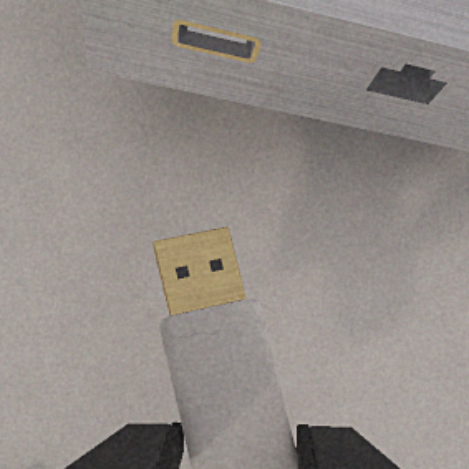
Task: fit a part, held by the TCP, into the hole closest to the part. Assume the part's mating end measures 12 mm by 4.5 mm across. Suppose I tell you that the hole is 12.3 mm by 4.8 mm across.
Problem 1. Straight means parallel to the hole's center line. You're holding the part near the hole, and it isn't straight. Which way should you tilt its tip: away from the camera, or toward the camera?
away
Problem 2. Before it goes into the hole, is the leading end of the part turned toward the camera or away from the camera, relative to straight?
toward
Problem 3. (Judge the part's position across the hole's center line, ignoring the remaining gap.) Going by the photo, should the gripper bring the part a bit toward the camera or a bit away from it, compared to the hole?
A bit toward the camera, 4.2 mm.
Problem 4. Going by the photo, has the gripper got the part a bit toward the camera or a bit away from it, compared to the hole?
A bit away from the camera, 4.2 mm.
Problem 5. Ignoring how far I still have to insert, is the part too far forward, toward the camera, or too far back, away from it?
It's too far back.
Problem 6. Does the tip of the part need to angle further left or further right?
Further right
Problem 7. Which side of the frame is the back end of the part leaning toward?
Right
